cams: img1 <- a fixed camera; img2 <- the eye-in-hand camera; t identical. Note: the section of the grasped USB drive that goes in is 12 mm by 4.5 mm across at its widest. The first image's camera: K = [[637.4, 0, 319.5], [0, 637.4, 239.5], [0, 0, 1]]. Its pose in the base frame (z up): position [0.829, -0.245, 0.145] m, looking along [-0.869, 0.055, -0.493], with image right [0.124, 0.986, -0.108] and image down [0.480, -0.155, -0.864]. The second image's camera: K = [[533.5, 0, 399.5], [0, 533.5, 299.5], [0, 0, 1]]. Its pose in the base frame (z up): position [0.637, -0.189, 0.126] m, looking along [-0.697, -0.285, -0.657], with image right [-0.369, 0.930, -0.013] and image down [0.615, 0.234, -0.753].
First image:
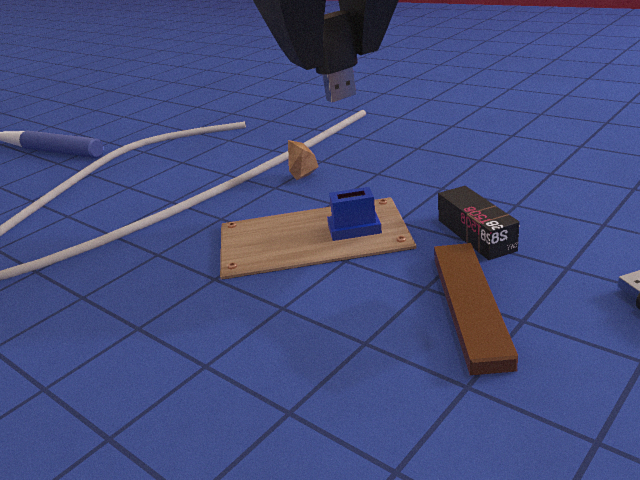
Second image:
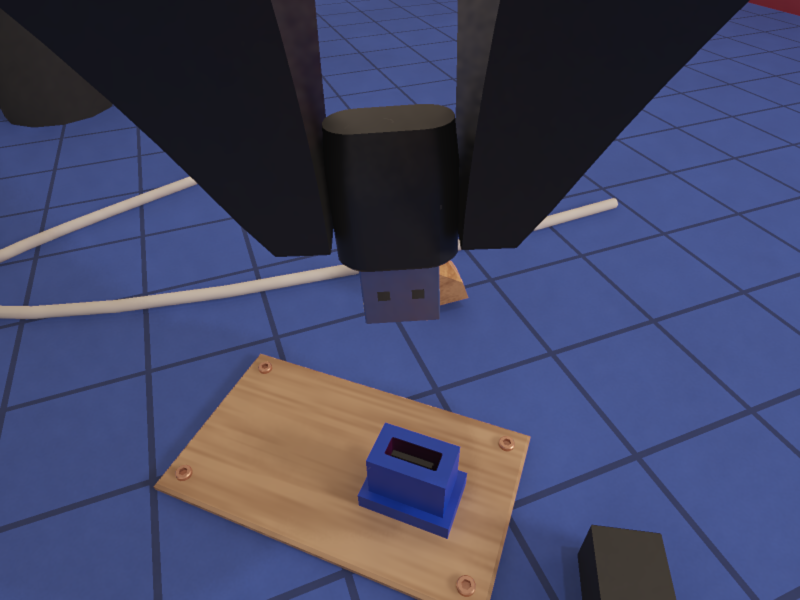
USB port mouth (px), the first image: [351, 194]
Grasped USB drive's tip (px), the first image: [341, 97]
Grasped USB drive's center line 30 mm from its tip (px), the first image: [330, 22]
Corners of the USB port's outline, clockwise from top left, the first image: [336, 194], [363, 190], [365, 194], [338, 199]
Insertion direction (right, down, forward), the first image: [0.11, 0.86, 0.49]
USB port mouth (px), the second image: [413, 453]
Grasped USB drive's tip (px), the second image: [402, 313]
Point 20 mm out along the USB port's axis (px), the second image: [413, 397]
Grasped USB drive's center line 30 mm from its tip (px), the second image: [389, 136]
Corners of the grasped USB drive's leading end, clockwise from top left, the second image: [366, 307], [438, 302], [440, 320], [365, 325]
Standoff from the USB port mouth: 46 mm
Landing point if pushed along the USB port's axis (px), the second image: [404, 466]
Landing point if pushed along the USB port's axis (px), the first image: [351, 198]
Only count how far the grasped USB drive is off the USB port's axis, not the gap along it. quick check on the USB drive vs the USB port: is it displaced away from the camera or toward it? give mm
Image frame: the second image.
toward the camera, 3 mm
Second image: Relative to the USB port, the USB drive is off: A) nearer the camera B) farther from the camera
A
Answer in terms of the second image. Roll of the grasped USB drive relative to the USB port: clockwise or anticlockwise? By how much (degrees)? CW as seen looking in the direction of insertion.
Anticlockwise, 23 deg
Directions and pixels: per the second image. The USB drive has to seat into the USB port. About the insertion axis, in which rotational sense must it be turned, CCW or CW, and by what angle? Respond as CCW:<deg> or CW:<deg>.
CW:23
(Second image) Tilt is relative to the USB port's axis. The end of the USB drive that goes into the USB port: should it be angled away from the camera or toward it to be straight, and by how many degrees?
Away from the camera, 2°
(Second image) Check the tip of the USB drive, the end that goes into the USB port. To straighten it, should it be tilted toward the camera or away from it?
Away from it
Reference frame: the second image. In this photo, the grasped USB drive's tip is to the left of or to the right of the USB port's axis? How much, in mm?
Left, 2 mm
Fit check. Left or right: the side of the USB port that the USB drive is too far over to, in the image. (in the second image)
Left
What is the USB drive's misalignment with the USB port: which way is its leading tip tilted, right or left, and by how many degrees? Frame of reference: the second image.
Right, 3 degrees
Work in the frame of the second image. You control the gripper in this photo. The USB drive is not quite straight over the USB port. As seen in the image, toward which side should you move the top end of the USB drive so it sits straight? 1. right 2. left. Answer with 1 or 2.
1
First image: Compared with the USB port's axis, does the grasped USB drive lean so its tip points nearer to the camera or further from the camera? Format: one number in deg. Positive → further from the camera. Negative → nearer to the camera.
0
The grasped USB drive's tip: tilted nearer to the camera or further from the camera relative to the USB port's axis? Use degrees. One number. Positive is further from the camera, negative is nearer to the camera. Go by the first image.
0
